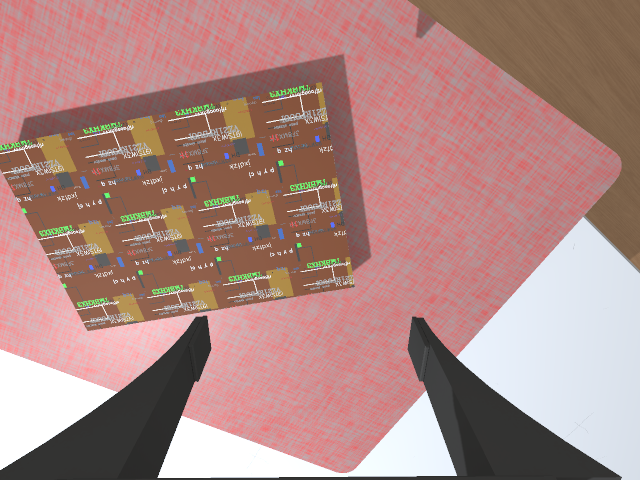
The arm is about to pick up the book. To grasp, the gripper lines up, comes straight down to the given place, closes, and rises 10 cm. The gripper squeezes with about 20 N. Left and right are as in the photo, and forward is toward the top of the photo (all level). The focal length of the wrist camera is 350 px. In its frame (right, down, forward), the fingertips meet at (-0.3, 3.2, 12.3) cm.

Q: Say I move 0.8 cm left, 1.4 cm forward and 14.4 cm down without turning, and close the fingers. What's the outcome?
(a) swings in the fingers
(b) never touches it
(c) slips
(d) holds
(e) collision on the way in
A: e

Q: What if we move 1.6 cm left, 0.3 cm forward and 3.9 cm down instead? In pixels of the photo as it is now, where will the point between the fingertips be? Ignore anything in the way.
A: (275, 272)

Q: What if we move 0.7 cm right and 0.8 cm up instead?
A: (331, 348)

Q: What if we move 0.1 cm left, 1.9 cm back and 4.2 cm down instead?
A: (310, 308)

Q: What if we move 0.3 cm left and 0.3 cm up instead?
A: (302, 337)

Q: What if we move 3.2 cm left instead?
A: (219, 333)

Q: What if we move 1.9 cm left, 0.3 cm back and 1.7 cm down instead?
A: (263, 312)

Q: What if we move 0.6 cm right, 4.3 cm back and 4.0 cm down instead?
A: (323, 352)

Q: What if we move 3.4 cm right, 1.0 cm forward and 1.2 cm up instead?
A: (420, 329)
